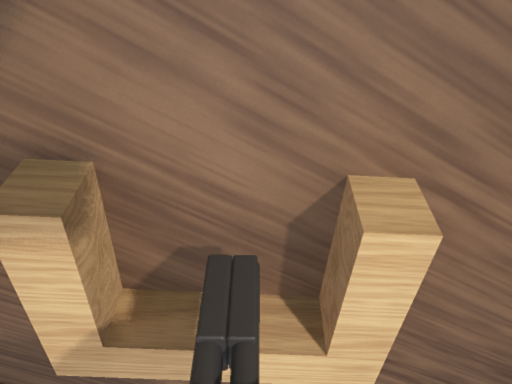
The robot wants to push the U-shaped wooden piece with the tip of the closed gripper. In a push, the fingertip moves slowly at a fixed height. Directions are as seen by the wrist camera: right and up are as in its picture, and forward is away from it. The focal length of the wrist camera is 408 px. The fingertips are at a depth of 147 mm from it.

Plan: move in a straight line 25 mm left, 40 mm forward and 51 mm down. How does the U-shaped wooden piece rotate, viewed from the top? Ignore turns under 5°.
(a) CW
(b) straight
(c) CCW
b

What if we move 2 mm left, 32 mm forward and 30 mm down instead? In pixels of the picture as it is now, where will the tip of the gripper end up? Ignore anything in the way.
(231, 325)
